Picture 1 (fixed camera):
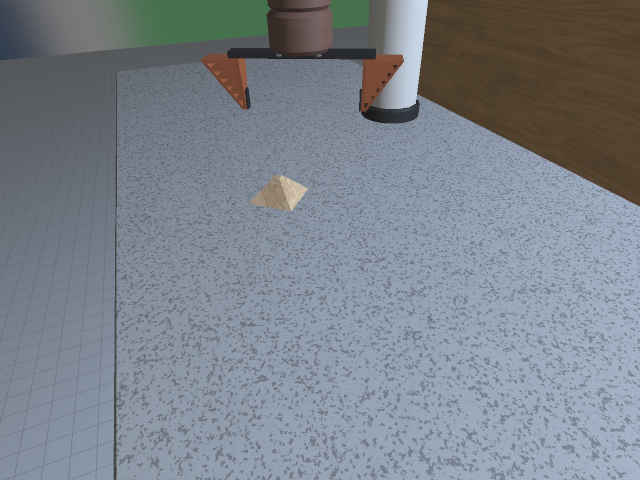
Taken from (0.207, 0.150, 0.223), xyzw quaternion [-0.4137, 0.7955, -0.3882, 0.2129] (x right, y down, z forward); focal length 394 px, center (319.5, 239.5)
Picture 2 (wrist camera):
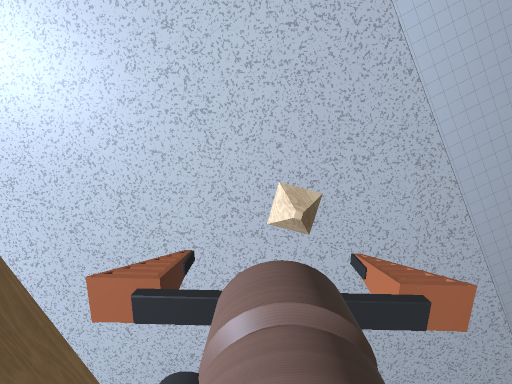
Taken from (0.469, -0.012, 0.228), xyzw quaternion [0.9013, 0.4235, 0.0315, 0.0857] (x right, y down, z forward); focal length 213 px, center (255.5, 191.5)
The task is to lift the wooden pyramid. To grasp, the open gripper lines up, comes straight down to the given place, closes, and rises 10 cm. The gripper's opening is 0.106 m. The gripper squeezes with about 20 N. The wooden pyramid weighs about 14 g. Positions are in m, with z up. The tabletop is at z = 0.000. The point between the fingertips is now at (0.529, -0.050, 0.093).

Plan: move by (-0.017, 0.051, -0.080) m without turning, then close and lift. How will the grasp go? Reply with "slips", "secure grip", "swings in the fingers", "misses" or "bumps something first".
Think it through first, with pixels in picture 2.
Open fingertips: (243, 176) and (348, 178)
Their height above the table: 0.012 m
Way in: clear.
Between the pads: nothing. They close 0.016 m to the side of it.
Answer: misses

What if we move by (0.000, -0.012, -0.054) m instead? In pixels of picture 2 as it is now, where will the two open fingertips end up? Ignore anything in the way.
(202, 235) and (315, 238)

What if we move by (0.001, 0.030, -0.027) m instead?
(233, 217) and (368, 219)
